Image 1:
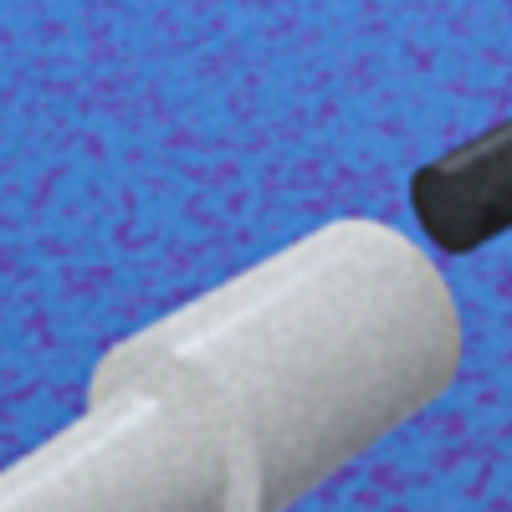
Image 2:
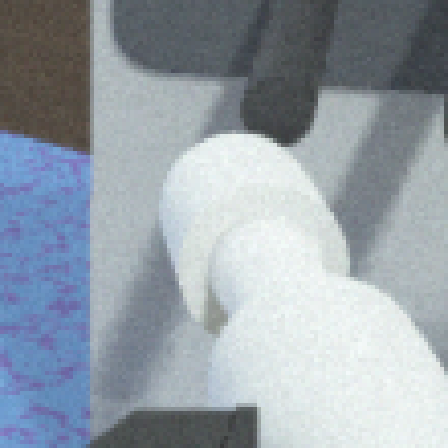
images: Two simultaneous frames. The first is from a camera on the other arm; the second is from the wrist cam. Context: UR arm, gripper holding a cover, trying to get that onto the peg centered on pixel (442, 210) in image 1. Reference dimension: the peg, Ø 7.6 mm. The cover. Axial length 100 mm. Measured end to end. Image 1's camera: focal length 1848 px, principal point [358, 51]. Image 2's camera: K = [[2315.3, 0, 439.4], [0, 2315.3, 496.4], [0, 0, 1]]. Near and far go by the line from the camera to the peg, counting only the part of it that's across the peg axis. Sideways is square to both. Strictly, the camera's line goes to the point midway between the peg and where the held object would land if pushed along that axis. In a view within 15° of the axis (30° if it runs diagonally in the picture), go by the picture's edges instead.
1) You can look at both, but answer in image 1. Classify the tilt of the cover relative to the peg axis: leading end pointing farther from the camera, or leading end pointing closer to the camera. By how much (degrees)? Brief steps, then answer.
If it were straight, the cover would be seen about 59° from end-on
It's seen about 45° from end-on
Its tail end leans 59 - 45 = 14° closer to the camera, so its leading end points farther from the camera
So: Farther, 14°
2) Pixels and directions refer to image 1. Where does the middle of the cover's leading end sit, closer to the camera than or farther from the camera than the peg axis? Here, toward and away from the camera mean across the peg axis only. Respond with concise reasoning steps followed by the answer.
Image 1: leading end at [379, 313], peg at [442, 210]
Image 2: leading end at [236, 209], peg at [277, 112]
Let g be the gap along the axis, d the offset away from image 1's camera, and s the offset downward in image 1
s ≈ 4.4 mm
In image 1 it looks 8.2 mm out along the axis: 0.83 g + 0.56 d - 0.01 s = 8.2
In image 2 it looks -1.5 mm across the axis (right is positive): -0.58 d + 0.82 s = -1.5
Solving: g = 4.0 mm, d = 8.8 mm
So: Farther
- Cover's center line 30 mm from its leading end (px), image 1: [110, 488]
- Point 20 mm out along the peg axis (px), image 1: [235, 326]
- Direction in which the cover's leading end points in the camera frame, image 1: [0.60, -0.28, 0.75]
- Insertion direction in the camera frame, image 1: [0.75, -0.36, 0.56]
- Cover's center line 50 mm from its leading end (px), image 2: [302, 348]
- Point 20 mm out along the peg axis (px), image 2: [259, 181]
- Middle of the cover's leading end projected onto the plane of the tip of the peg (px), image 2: [240, 195]
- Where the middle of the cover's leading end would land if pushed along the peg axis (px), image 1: [417, 291]
